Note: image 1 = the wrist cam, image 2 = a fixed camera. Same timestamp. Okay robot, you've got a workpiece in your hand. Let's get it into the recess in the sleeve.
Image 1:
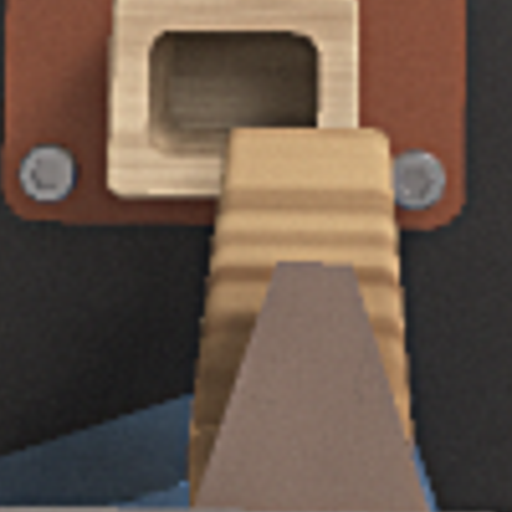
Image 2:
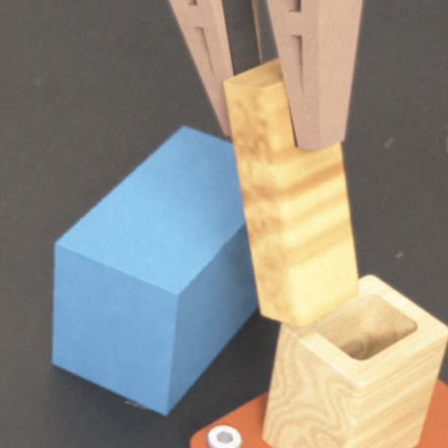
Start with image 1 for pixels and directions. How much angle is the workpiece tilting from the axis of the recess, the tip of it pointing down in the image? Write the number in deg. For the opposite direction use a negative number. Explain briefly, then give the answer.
Tip at [306, 180]
10 mm back along its center line: [305, 240]
If it were straight, that would be at [304, 198]
The difference has a component of 43.2 px down in the image
At about 11.91 px/mm, that's 43.2 / 11.91 = 3.6 mm
Its rear end leans asin(3.6 / 10) = 21° that way, so its tip points up in the image
=> -21

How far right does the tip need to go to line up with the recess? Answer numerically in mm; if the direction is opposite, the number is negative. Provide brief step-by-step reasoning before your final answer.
Tip at [306, 180], recess at [233, 95]
Gap along the axis ≈ 3.8 mm
Pushed straight in, it lands at [307, 173]
Its miss has a component of 74.5 px right
Scale that way ≈ 10.6 px/mm
Offset = 74.5 / 10.6 = 7.0 mm
=> -7.0

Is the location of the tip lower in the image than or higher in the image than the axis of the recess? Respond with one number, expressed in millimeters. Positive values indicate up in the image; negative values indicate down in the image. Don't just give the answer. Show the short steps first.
Tip at [306, 180], recess at [233, 95]
Gap along the axis ≈ 3.8 mm
Pushed straight in, it lands at [307, 173]
Its miss has a component of 78.2 px down in the image
Scale that way ≈ 10.75 px/mm
Offset = 78.2 / 10.75 = 7.3 mm
=> -7.3
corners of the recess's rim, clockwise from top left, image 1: [149, 29], [319, 32], [318, 161], [146, 158]
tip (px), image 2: [310, 303]
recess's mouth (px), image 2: [366, 326]
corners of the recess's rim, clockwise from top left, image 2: [308, 326], [372, 290], [423, 326], [359, 364]
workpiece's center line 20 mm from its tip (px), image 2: [294, 193]
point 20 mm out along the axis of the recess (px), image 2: [387, 233]
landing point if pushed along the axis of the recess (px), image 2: [307, 320]
